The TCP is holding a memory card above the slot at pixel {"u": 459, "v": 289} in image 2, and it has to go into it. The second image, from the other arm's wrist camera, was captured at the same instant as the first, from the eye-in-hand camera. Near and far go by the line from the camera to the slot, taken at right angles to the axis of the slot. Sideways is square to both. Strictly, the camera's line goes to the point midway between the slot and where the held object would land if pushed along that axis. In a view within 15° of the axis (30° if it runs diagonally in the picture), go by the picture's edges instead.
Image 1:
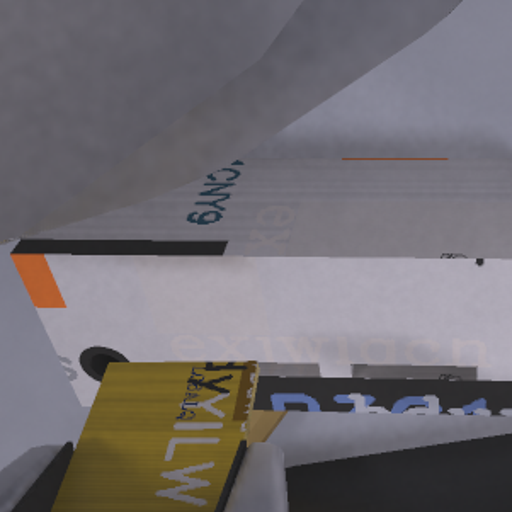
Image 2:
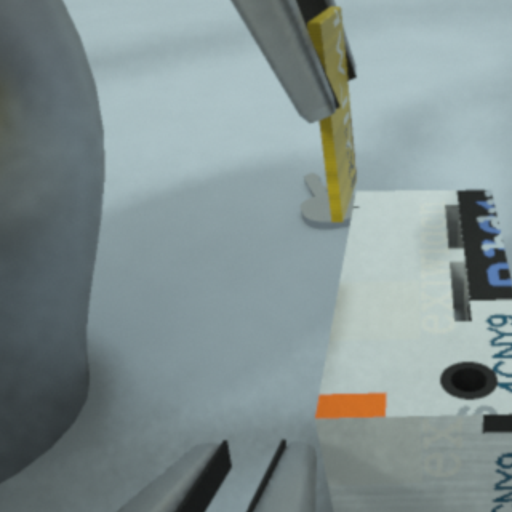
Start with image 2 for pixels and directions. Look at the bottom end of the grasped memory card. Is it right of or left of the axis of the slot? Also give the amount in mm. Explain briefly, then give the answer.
Leading end at (345, 199), slot at (459, 289)
Gap along the axis ≈ 23.9 mm
Pushed straight in, it lands at (356, 299)
Its miss has a component of 103.4 px left
Scale that way ≈ 4.34 px/mm
Offset = 103.4 / 4.34 = 23.8 mm
Answer: 23.8 mm left

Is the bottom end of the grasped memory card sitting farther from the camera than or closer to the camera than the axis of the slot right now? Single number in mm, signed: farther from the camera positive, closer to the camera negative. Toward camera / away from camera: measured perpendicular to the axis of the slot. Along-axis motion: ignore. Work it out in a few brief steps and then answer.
Image 2: leading end at (345, 199), slot at (459, 289)
Image 1: leading end at (184, 365), slot at (258, 369)
Let g be the gap along the axis, d the offset away from image 2's camera, and s the offset to the right in image 2
s ≈ -23.8 mm
In image 2 it looks 17.4 mm out along the axis: 0.84 g + 0.53 d + 0.05 s = 17.4
In image 1 it looks -11.5 mm across the axis (right is positive): 0.93 d + 0.37 s = -11.5
Solving: g = 24.0 mm, d = -2.9 mm
Answer: -2.9

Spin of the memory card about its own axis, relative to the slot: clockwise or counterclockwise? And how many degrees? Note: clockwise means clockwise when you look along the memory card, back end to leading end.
2° clockwise

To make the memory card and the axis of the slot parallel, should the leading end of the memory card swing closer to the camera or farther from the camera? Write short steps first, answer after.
Leading end at (345, 199)
30 mm back along its center line: (327, 27)
If it were straight, that would be at (326, 29)
The difference has a component of 2.9 px farther from the camera
At about 1.35 px/mm, that's 2.9 / 1.35 = 2.1 mm
Its back end leans asin(2.1 / 30) = 4° that way, so its leading end points closer to the camera
Answer: farther
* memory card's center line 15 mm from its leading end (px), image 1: (165, 435)
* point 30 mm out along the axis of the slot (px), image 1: (225, 485)
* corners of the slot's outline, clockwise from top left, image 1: (195, 361), (318, 363), (320, 377), (199, 374)
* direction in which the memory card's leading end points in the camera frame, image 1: [-0.01, -0.69, 0.72]
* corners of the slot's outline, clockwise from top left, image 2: (449, 261), (464, 261), (472, 321), (454, 321)
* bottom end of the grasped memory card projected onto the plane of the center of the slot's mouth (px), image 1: (218, 276)

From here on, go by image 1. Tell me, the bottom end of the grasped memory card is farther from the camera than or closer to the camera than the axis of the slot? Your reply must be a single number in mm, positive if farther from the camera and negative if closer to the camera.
-20.4

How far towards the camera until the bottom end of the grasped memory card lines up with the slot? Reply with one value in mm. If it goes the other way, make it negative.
-20.4
